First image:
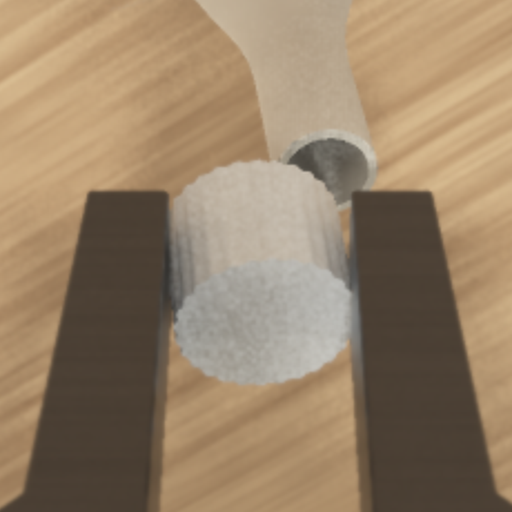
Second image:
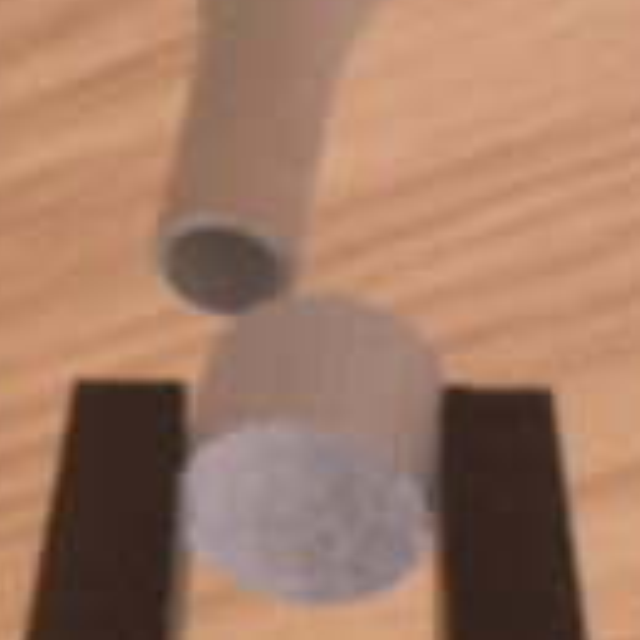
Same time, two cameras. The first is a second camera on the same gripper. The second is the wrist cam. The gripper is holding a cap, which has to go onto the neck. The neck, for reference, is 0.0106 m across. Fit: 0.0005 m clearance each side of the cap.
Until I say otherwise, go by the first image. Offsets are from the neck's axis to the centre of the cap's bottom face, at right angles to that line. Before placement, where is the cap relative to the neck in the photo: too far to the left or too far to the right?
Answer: It's too far to the left.

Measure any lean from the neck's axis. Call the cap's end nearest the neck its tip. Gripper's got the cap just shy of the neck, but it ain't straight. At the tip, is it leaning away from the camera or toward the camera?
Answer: Toward

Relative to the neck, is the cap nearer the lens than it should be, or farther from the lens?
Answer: Nearer

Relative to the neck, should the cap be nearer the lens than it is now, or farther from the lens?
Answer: Farther
